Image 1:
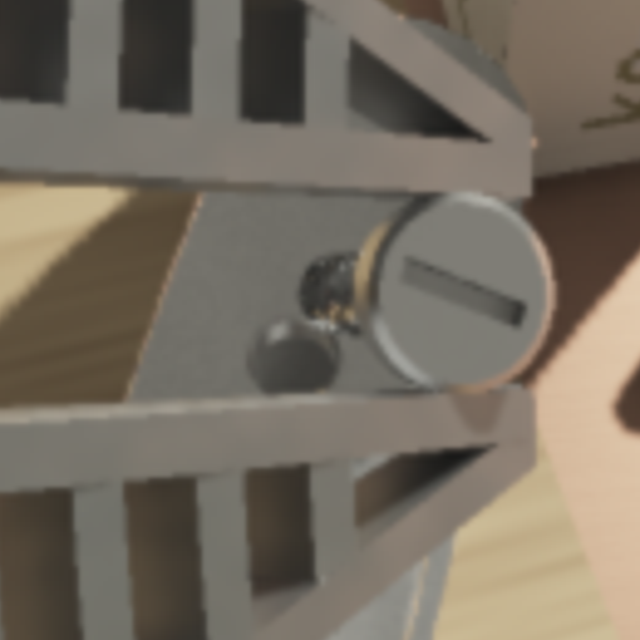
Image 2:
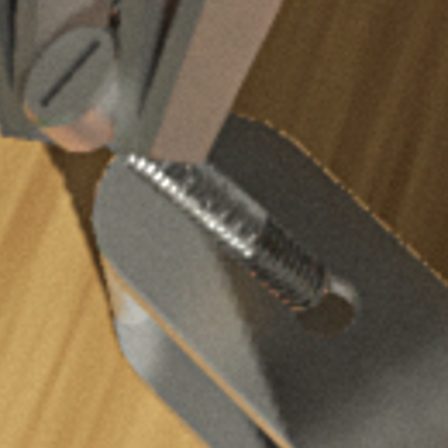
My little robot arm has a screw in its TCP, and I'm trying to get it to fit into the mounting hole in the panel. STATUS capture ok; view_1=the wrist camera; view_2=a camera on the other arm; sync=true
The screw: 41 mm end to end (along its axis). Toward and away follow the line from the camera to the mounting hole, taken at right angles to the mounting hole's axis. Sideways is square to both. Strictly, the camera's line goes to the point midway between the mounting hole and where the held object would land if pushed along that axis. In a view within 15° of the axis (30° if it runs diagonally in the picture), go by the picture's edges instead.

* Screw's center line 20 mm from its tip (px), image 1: [387, 294]
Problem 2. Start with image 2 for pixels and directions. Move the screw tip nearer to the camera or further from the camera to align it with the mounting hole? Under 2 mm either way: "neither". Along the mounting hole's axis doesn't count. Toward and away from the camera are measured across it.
Further
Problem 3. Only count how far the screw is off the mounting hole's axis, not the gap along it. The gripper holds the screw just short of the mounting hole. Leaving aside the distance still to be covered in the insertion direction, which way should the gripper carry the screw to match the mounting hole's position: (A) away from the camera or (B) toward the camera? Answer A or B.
A
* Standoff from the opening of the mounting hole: 9.7 mm
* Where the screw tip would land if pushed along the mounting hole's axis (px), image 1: [336, 356]
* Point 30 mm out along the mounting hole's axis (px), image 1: [282, 140]
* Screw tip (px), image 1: [334, 294]
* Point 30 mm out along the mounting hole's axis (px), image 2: [322, 163]
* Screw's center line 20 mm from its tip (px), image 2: [202, 192]
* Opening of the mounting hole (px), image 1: [293, 357]
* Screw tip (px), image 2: [308, 288]
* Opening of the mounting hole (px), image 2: [325, 305]
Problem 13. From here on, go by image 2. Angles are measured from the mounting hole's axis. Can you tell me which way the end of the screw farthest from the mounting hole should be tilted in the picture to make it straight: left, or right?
Right
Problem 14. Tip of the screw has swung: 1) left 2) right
2
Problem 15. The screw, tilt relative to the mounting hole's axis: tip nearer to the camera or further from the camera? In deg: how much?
6° nearer
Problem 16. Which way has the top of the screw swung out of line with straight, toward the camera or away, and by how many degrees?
Away from the camera, 6°
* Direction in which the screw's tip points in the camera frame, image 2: [0.45, 0.46, 0.76]
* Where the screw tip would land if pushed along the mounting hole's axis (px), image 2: [309, 329]
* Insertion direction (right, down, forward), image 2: [-0.08, 0.46, 0.88]
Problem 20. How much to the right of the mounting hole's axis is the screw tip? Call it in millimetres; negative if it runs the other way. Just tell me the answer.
-1.8
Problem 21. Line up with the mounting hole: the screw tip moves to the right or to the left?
Right
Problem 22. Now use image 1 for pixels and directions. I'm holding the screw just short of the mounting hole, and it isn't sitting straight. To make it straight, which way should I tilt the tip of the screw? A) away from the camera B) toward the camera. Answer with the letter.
B
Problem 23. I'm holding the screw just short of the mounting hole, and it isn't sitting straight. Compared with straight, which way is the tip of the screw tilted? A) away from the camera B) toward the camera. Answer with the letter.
A
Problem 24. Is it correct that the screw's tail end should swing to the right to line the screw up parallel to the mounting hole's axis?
No
